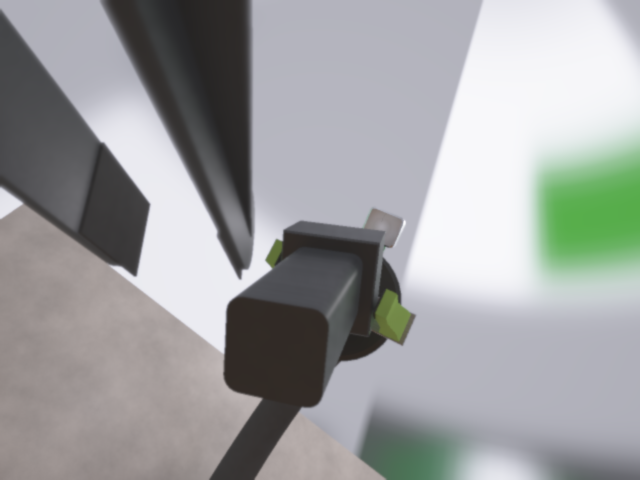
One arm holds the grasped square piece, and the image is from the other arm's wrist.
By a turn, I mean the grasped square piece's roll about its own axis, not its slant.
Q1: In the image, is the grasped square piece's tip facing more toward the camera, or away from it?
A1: Toward
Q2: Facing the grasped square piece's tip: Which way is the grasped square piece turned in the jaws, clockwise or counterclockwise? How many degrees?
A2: 15° counterclockwise
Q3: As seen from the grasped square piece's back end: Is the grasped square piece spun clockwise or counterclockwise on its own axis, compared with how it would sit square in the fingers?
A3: Clockwise
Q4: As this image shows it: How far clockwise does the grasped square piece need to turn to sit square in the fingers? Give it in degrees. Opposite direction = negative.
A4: 15
